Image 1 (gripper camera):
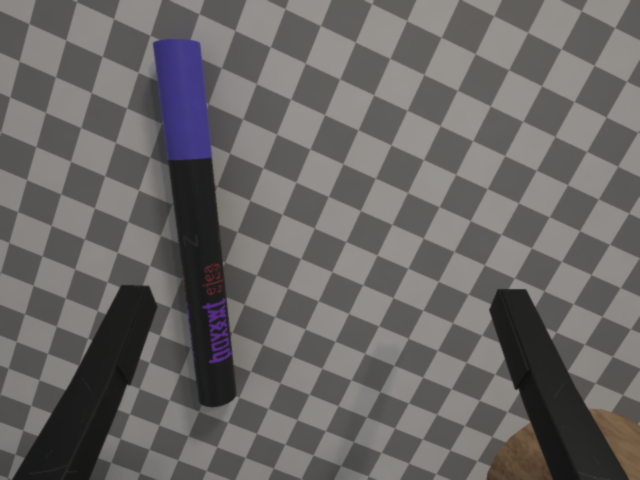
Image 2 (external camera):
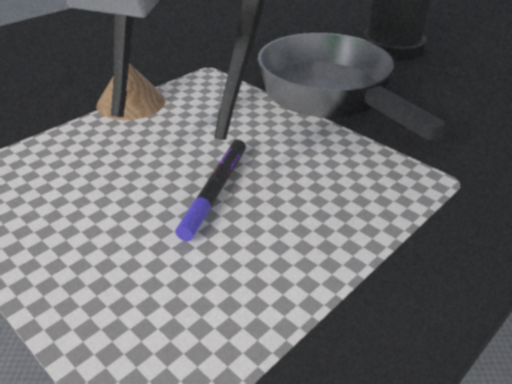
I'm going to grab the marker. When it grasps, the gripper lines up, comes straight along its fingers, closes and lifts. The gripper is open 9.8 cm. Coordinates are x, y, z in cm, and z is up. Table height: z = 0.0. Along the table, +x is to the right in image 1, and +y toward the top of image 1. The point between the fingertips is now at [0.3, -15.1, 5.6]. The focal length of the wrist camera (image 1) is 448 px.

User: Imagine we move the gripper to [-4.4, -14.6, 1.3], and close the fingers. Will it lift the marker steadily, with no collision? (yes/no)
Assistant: yes

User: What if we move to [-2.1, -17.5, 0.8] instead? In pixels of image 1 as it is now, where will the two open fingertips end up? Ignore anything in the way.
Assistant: [143, 310] and [385, 312]

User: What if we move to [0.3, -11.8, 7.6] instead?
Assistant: [108, 190] and [539, 193]

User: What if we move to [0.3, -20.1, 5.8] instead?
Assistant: [164, 448] and [479, 452]

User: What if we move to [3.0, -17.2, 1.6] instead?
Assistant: [265, 310] and [519, 312]
